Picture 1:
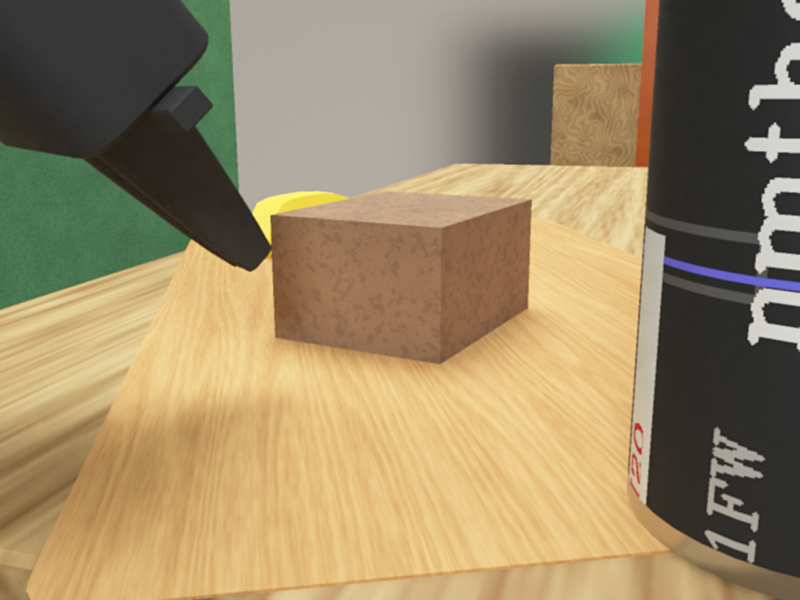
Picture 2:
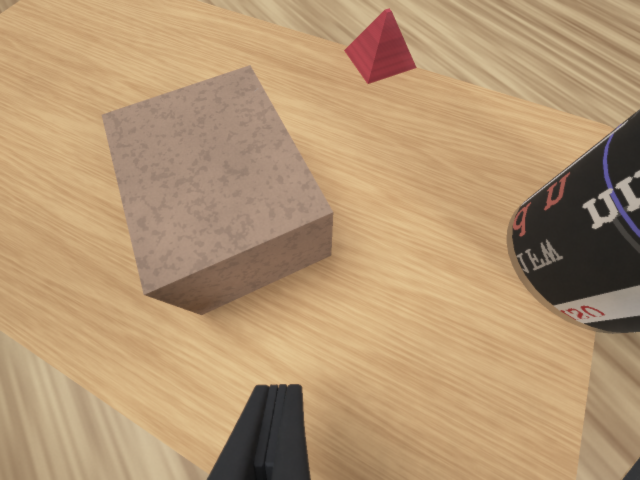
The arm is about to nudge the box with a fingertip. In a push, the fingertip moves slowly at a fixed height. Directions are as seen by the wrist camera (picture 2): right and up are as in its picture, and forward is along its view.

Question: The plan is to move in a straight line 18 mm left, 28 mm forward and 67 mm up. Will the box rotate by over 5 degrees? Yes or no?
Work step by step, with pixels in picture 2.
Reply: The push goes from (279, 395) to (243, 186).
In picture 2, it goes mostly up.
The center of mass is at (225, 190). Projected to the push's height, it's at (212, 168).
The push's line passes right of the center of mass.
Pushing up, right of the center of mass, turns it counterclockwise.
Answer: Yes

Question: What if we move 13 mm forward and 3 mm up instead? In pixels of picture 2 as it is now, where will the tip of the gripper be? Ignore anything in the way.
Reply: (285, 363)

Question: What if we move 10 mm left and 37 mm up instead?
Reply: (245, 268)
